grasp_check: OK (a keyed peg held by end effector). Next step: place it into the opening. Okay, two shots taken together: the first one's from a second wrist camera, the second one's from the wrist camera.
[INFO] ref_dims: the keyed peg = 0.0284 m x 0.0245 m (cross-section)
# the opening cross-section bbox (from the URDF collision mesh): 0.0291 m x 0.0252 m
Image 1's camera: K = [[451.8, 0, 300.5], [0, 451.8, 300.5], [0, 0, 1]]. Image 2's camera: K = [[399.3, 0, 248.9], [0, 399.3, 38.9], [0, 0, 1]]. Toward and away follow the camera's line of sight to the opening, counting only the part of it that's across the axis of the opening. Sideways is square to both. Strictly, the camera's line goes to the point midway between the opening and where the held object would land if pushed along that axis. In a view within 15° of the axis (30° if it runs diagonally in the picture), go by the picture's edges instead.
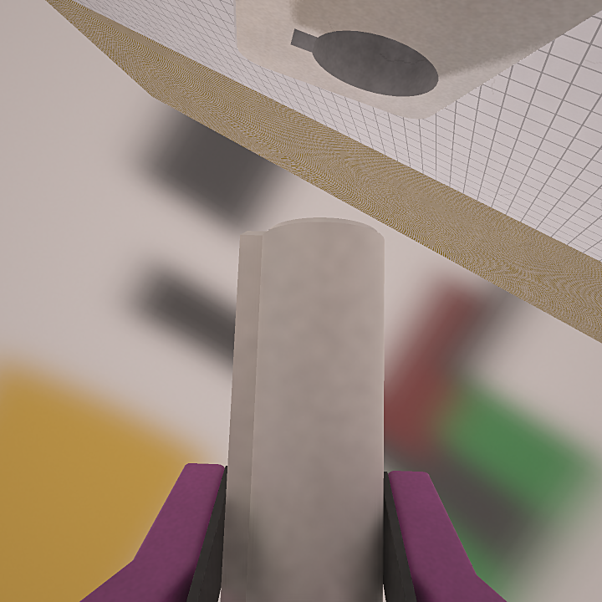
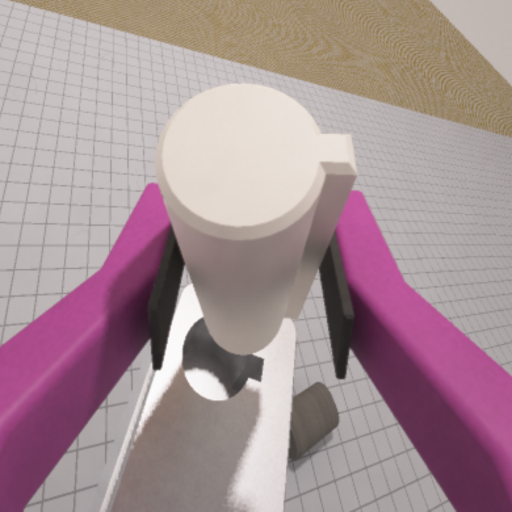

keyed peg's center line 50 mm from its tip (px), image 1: (316, 497)

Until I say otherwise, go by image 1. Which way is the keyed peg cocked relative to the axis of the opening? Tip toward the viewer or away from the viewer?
away

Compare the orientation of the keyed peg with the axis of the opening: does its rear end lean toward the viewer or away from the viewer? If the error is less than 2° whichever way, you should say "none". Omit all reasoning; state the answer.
toward
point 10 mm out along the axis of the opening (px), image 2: (224, 340)
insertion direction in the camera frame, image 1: [0.28, -0.95, -0.11]
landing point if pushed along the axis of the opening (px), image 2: (218, 353)
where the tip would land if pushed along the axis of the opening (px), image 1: (372, 67)
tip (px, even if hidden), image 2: (244, 304)
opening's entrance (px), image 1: (373, 67)
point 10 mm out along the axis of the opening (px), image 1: (358, 118)

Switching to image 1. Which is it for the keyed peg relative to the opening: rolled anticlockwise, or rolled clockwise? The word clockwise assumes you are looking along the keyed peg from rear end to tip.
anticlockwise

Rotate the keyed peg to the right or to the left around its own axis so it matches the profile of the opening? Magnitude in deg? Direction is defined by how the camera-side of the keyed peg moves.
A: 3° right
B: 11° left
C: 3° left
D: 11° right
D

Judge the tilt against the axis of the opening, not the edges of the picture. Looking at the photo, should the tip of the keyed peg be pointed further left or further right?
It should be pointed further right.

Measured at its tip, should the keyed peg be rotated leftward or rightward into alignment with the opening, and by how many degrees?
Rightward, 15°
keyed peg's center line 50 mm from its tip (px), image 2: (242, 248)
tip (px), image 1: (322, 235)
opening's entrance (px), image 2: (217, 353)
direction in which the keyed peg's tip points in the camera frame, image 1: [0.03, -0.99, 0.15]
